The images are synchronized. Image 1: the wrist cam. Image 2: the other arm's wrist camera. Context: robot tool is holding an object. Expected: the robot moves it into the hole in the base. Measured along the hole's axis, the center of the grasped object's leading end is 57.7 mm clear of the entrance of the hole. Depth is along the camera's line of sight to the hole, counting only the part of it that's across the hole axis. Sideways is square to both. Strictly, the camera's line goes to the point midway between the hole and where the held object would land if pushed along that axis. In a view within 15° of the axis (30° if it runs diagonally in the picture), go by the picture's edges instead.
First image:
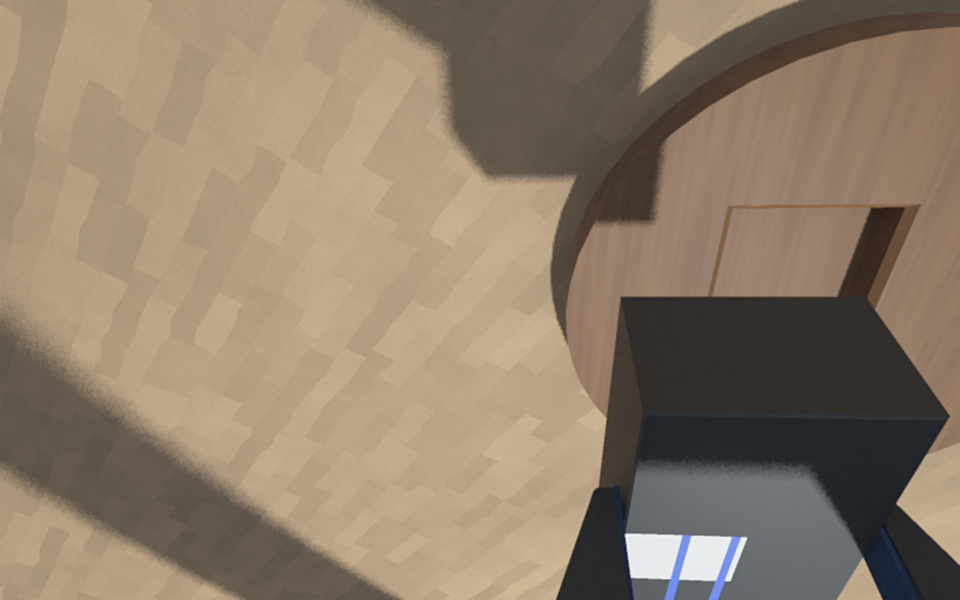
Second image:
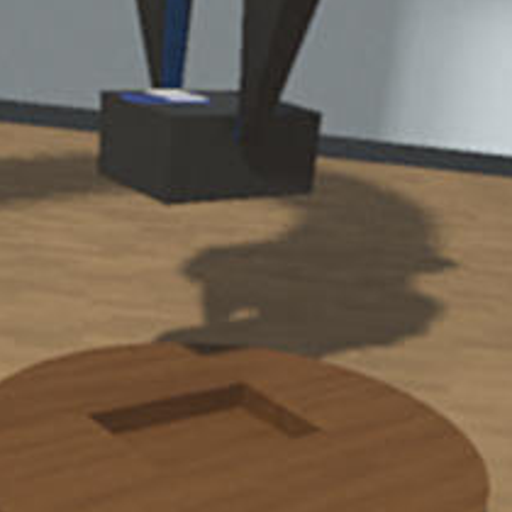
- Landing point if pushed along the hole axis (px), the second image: (191, 360)
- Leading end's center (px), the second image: (206, 184)
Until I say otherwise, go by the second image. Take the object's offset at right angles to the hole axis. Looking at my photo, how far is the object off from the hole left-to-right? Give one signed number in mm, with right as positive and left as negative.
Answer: -7 mm
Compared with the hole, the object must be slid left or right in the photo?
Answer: Right
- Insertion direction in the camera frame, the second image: [-0.11, 0.87, 0.48]
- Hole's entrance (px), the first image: (790, 305)
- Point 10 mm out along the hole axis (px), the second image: (211, 386)
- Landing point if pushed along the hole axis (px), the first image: (656, 240)
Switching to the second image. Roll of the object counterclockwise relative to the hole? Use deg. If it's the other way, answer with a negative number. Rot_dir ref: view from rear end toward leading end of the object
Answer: 0.0
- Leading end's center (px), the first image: (709, 413)
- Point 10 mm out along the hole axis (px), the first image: (803, 329)
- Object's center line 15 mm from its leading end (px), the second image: (210, 133)
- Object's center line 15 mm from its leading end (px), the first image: (731, 484)
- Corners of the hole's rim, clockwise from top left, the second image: (86, 409), (243, 376), (327, 426), (165, 468)
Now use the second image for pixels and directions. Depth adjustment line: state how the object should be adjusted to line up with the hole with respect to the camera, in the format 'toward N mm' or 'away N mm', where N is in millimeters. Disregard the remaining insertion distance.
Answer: toward 43 mm
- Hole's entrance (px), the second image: (208, 417)
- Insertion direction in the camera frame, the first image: [0.06, -0.60, 0.80]
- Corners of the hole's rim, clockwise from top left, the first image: (734, 212), (909, 211), (836, 382), (695, 380)
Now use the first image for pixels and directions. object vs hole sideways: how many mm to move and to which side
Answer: 24 mm, right
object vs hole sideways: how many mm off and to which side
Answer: 24 mm, left
